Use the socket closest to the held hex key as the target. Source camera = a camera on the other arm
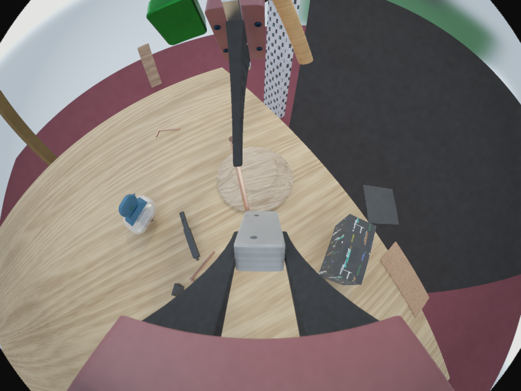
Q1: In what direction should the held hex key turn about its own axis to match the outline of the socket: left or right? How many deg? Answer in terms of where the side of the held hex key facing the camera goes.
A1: Can't tell exactly from this view: somewhere between 63.0° left and 22.0° right. A closer look or another angle would help.
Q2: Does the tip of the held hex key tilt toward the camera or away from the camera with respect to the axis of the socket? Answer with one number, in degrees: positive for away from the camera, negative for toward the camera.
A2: 7.4
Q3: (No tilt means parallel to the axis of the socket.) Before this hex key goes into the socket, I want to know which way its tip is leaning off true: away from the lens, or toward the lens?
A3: Away from the lens
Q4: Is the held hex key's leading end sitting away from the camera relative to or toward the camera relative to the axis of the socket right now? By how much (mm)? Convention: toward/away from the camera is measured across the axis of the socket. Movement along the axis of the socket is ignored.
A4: Can't tell exactly from this view: somewhere between 5.0 mm toward and 6.0 mm away. A closer look or another angle would help.
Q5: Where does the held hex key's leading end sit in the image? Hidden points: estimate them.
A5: (247, 210)
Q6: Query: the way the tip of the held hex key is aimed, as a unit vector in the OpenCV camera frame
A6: [0.18, 0.93, 0.33]
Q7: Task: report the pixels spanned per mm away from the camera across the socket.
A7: 0.4
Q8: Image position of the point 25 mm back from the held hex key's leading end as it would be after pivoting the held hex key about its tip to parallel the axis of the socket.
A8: (247, 175)
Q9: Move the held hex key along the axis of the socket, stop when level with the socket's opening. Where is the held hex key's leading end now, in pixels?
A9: (247, 215)
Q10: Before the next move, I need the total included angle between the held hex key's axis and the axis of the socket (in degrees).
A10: 13.1°
